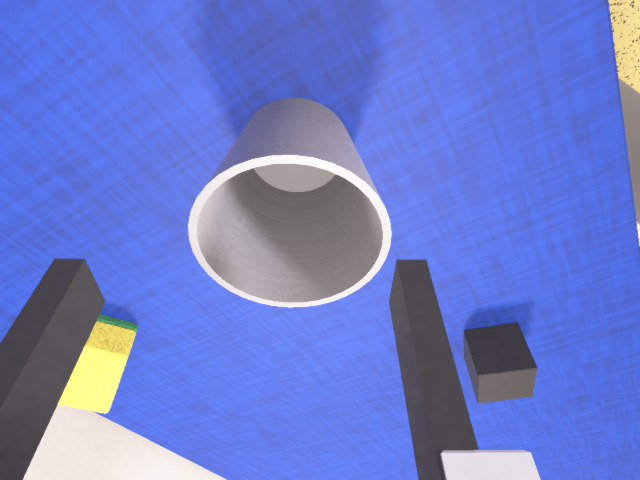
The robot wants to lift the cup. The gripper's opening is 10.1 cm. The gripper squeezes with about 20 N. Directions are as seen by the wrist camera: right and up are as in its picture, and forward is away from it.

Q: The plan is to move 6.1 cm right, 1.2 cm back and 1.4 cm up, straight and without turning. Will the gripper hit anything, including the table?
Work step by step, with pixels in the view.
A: Path of the gripper's tip: [245, 281] to [433, 239]
Height above the table: 11.4 cm to 11.4 cm
Nothing is in the way.
Answer: No
